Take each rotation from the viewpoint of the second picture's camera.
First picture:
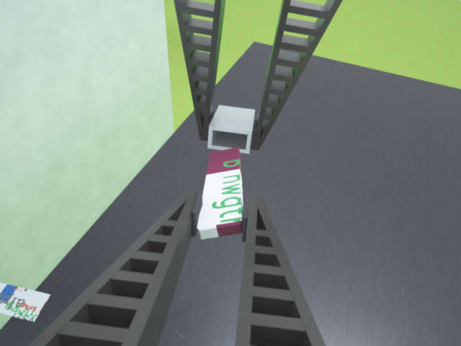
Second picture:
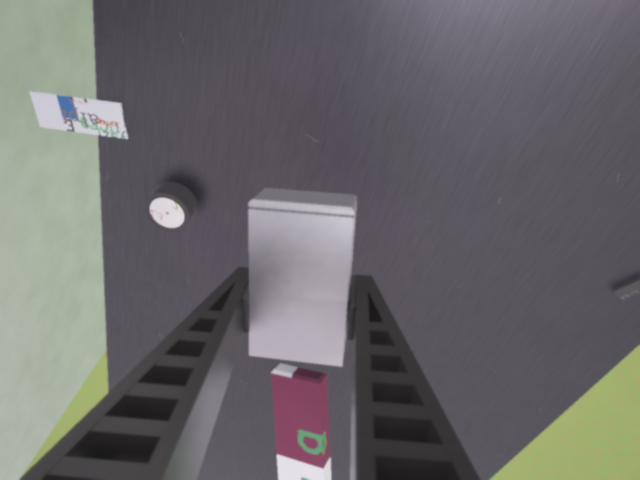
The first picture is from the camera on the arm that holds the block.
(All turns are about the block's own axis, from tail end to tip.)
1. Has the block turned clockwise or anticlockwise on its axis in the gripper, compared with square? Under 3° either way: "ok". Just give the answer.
clockwise
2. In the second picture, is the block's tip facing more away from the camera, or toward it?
toward
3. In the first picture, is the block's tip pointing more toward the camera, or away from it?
away
